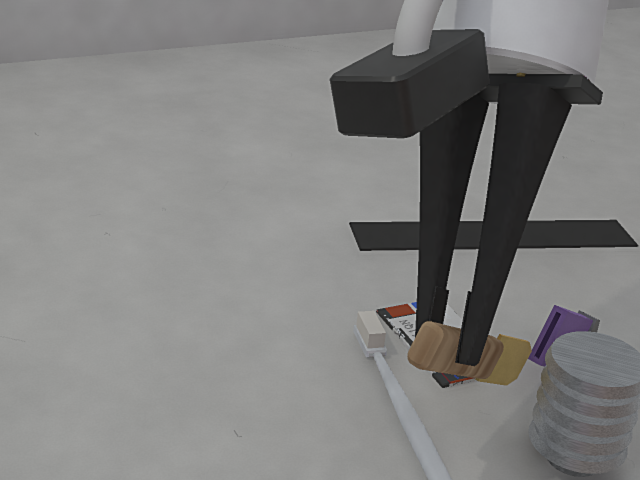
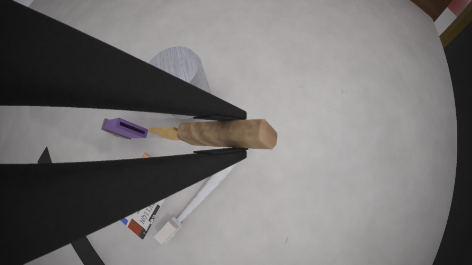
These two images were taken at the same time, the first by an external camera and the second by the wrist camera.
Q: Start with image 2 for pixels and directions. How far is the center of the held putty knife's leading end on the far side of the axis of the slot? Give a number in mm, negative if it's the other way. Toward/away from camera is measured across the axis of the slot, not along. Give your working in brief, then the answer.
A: Image 2: leading end at (155, 134), slot at (132, 128)
Image 1: leading end at (523, 364), slot at (547, 335)
Let g be the gap along the axis, d the offset away from image 2's camera, and s the offset downward in image 2
s ≈ 5.5 mm
In image 2 it looks 19.2 mm out along the axis: 0.42 g + 0.91 d - 0.04 s = 19.2
In image 1 it looks 7.0 mm out along the axis: 0.39 g - 0.15 d + 0.91 s = 7.0
Solving: g = 11.3 mm, d = 16.1 mm
Final answer: 16.1

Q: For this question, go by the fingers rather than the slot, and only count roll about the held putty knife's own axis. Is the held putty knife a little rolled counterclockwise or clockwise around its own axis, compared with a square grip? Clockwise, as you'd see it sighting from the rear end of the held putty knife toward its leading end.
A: Clockwise

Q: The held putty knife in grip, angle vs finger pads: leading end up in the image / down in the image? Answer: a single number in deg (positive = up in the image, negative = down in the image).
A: 0

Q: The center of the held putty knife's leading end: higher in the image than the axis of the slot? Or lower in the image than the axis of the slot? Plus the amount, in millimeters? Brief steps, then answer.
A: Leading end at (155, 134), slot at (132, 128)
Gap along the axis ≈ 11.1 mm
Pushed straight in, it lands at (149, 134)
Its miss has a component of 6.5 px down in the image
Scale that way ≈ 1.18 px/mm
Offset = 6.5 / 1.18 = 5.5 mm
Final answer: Lower, 5.5 mm

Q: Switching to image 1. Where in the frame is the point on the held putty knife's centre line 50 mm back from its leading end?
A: (477, 355)

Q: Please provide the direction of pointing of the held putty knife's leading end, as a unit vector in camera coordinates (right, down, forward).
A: [0.57, 0.18, 0.80]

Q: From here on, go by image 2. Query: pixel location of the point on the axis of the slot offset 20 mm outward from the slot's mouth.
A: (143, 127)

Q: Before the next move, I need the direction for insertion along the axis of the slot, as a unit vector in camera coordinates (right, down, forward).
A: [-0.82, 0.00, 0.58]

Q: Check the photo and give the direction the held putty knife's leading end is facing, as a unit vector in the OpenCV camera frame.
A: [-0.83, -0.01, 0.56]

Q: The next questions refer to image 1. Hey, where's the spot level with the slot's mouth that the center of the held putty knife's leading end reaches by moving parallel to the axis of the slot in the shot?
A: (532, 366)
